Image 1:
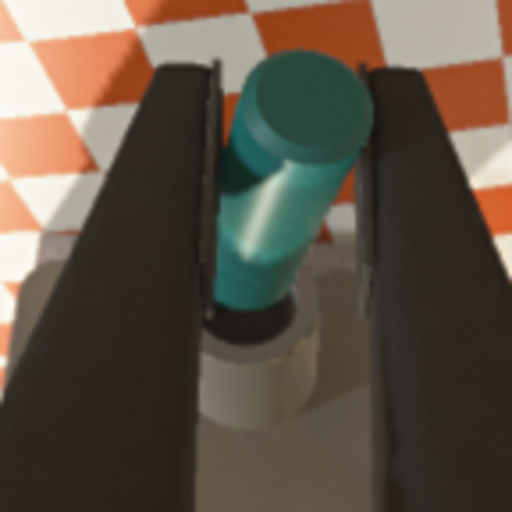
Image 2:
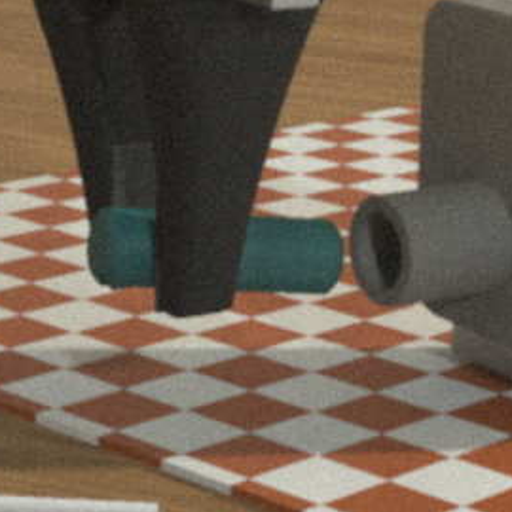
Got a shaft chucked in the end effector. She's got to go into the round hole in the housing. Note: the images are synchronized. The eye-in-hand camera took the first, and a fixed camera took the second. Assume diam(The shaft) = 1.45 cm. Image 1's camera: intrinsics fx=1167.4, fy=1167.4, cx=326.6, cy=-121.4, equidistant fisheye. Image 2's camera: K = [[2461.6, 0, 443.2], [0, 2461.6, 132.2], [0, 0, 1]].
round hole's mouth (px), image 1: (245, 300)
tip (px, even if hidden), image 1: (243, 265)
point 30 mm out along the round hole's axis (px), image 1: (240, 189)
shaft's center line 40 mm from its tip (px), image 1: (297, 130)
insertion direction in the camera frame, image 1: [-0.03, 0.75, 0.66]
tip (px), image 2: (331, 257)
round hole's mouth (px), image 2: (379, 251)
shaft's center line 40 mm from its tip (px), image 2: (133, 248)
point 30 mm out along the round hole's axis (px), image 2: (247, 271)
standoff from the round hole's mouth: 11 mm
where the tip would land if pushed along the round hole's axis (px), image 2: (379, 250)
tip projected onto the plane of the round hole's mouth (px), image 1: (245, 302)
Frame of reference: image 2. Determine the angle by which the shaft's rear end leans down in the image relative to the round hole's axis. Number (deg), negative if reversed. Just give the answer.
-10
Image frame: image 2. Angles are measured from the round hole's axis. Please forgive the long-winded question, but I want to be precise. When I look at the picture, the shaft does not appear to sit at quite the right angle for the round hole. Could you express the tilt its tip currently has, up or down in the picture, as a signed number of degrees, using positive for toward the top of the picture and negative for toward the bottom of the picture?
-10°
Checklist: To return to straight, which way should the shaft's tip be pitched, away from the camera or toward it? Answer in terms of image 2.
The tip should be pitched 7° away from the camera.
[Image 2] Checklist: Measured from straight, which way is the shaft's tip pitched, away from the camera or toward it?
The tip is pitched 7° toward the camera.
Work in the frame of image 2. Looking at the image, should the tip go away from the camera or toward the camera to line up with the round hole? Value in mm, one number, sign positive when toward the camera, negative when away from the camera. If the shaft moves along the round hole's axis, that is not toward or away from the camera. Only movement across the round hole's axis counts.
0
